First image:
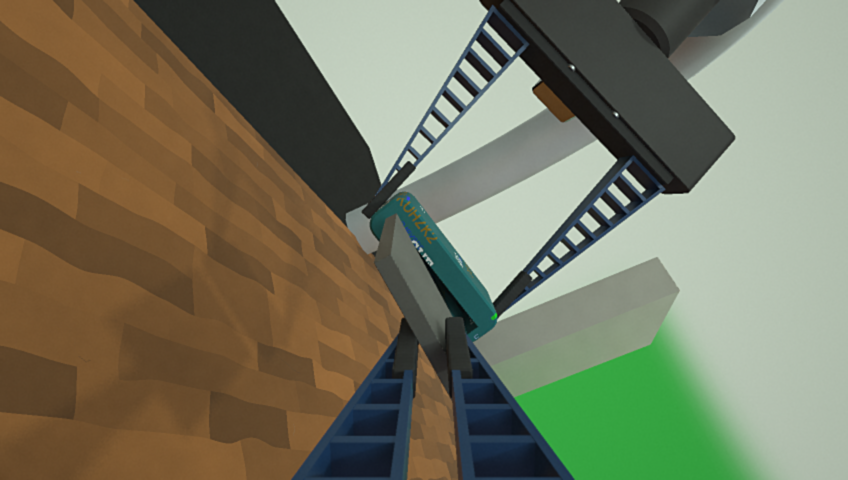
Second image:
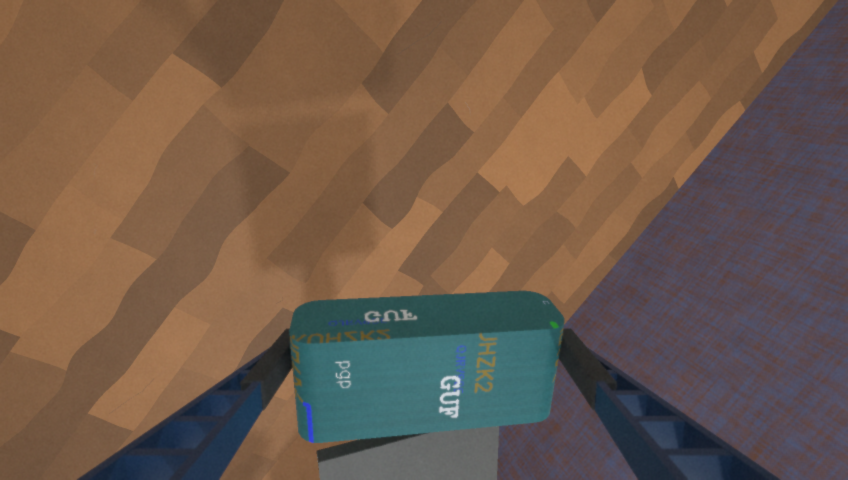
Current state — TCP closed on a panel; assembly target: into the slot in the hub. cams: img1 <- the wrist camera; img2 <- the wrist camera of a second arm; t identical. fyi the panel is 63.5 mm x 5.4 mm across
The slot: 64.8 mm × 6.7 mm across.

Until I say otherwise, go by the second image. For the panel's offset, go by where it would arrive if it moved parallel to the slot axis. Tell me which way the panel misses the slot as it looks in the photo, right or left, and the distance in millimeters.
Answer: Left, 6 millimeters

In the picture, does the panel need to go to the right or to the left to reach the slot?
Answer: It needs to go to the right.

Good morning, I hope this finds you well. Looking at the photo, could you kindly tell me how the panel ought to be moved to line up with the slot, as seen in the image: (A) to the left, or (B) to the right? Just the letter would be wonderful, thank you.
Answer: B

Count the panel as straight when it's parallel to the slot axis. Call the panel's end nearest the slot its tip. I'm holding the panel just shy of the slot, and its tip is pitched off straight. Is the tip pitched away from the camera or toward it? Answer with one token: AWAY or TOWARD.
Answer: AWAY

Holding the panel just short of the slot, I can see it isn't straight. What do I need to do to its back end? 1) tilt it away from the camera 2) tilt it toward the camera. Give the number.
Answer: 1

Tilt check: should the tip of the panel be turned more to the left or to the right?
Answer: right

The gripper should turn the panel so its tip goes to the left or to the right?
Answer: So the tip goes to the right.

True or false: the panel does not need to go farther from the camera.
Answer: False
